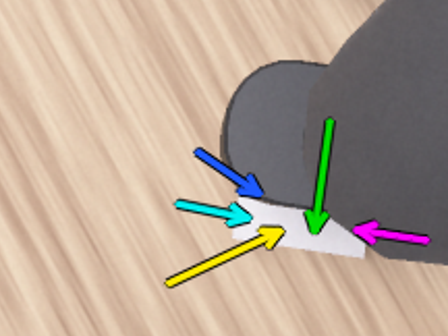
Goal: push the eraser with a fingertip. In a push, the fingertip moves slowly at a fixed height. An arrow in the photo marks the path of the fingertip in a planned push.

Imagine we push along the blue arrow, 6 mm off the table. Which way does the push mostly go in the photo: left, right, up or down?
right

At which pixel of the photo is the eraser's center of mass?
(300, 221)

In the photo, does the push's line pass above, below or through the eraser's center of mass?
Through it

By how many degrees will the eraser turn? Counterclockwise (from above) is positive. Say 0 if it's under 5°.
0
